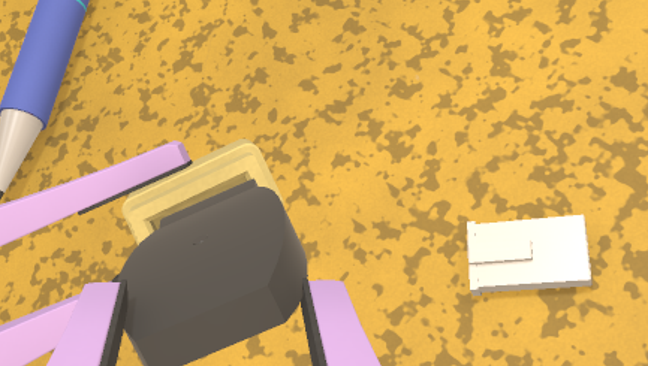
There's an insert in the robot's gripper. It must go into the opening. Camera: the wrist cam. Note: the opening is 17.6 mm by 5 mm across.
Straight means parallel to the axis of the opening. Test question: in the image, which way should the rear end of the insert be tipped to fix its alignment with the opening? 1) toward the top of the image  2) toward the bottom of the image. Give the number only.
1
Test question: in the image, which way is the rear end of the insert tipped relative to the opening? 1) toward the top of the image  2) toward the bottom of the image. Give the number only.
2
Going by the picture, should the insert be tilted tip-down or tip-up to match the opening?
tip-down
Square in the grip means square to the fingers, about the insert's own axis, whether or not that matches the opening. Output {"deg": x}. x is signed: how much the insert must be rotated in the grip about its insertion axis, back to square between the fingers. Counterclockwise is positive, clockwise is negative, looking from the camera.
{"deg": -24}
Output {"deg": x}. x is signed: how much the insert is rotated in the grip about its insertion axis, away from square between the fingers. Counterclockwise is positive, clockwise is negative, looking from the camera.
{"deg": 24}
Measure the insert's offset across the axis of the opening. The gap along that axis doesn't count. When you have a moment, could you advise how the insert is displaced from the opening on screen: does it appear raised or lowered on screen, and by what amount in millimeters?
Raised, 1 mm
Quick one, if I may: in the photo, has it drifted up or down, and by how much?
Up, 1 mm
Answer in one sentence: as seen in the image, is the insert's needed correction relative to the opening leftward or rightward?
Its needed correction is leftward.
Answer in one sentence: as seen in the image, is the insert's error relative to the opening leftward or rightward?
Its error is rightward.
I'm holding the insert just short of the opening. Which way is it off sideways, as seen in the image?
Right.
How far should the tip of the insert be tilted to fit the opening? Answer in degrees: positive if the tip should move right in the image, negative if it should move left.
-2°
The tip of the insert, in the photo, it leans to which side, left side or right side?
right
